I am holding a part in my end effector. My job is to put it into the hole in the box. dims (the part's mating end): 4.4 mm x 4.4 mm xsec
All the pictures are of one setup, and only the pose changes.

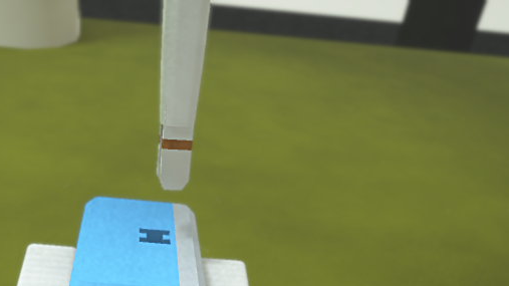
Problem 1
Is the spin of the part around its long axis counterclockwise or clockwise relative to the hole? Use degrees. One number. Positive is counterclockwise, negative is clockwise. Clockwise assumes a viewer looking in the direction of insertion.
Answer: 6

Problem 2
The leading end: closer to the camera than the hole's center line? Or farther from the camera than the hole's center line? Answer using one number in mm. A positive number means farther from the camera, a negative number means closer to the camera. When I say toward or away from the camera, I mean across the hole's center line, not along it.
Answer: 0.2
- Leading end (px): (171, 187)
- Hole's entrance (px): (154, 235)

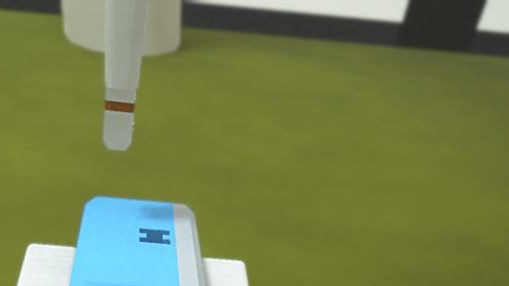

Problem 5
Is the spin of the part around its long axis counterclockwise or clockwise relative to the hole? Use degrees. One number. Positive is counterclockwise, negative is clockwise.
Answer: -2

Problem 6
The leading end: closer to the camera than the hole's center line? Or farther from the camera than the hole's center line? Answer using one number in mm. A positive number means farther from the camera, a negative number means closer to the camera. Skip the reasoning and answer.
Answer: 5.8
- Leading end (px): (117, 147)
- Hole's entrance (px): (154, 235)

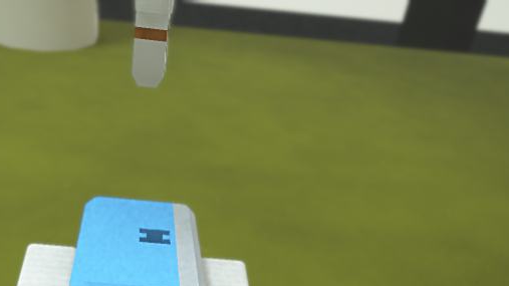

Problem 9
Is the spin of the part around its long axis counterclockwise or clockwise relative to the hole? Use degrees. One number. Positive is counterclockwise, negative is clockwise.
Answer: -6

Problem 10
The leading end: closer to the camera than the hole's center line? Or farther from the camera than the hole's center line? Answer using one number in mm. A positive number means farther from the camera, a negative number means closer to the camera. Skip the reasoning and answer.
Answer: -0.2
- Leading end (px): (147, 85)
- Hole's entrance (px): (154, 235)

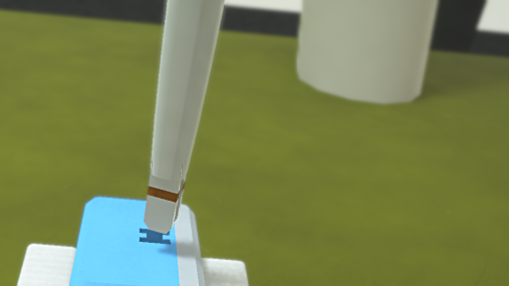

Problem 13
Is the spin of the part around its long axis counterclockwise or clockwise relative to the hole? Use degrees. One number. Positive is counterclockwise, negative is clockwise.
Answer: -17

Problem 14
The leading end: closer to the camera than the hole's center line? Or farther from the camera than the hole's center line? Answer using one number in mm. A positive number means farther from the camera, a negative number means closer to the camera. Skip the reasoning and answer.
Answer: -4.4
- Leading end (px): (159, 227)
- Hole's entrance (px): (154, 235)

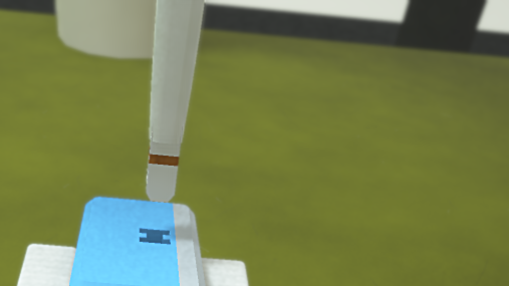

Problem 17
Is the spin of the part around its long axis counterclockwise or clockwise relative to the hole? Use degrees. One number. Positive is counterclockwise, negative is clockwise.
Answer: 0

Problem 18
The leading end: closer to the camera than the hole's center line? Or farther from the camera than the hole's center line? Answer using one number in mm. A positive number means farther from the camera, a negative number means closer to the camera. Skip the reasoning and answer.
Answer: 0.0
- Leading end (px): (158, 198)
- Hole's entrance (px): (154, 235)

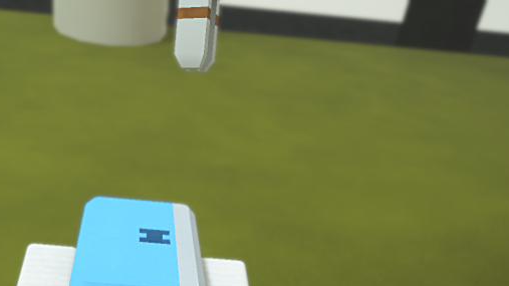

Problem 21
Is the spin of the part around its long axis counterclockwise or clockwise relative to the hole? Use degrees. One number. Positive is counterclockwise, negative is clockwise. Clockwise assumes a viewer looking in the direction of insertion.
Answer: -28

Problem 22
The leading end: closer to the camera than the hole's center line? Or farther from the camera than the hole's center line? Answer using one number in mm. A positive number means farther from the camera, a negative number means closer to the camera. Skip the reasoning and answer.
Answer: -0.1
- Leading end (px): (193, 70)
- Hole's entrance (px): (154, 235)

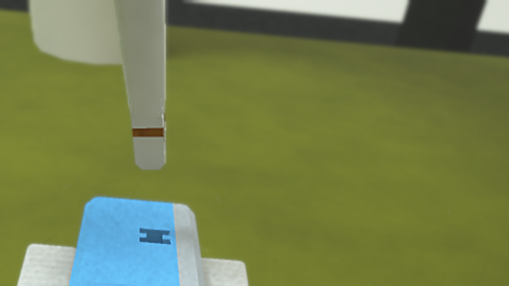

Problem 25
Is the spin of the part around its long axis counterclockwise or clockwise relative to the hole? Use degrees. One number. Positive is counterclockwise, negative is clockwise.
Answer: -4

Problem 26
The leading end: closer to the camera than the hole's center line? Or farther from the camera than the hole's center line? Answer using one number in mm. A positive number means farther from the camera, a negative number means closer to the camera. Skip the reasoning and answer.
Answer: -0.1
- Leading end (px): (151, 164)
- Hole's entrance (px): (154, 235)

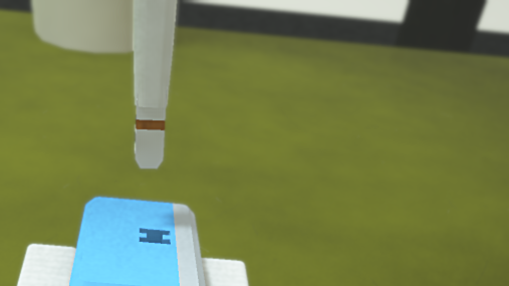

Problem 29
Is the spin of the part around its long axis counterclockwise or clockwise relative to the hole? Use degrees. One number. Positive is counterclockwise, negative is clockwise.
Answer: 2

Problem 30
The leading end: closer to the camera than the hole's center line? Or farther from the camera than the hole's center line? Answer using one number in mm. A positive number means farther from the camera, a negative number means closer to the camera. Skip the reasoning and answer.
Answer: 4.0
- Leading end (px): (148, 165)
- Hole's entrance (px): (154, 235)
